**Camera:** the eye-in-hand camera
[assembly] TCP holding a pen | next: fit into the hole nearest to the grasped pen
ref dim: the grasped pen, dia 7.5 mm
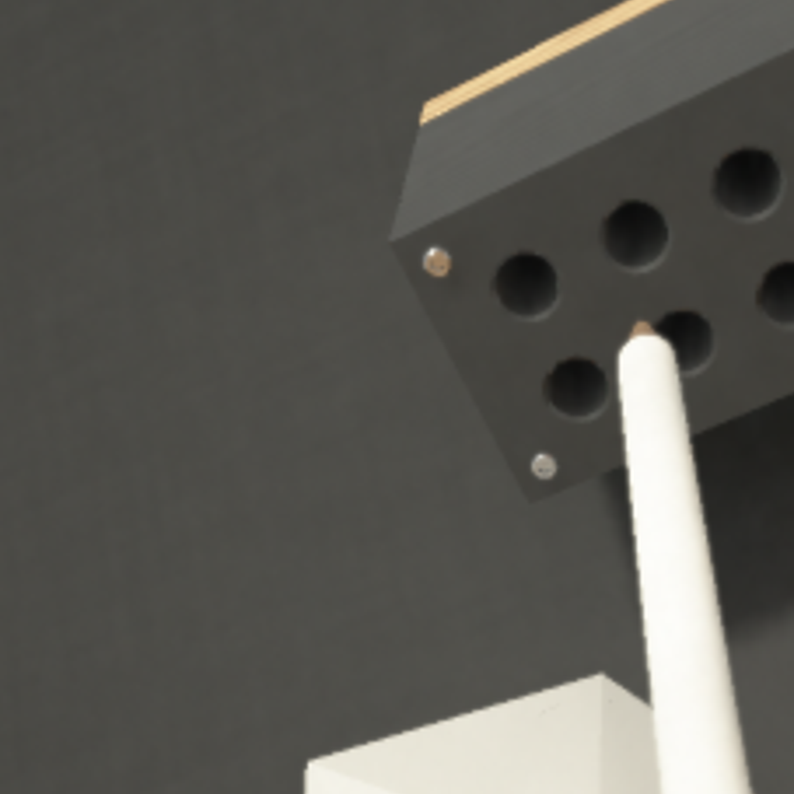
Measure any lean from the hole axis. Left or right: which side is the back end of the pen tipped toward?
Right
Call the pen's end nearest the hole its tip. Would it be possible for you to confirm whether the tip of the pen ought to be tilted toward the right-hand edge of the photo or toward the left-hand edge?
It ought to be tilted toward the right-hand edge.
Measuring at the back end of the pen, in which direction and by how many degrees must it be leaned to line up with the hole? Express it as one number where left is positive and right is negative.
+2°
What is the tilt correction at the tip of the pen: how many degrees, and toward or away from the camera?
3° toward the camera
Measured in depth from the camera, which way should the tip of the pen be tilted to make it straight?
Toward the camera
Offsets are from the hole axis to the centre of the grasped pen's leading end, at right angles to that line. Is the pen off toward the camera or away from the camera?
away from the camera
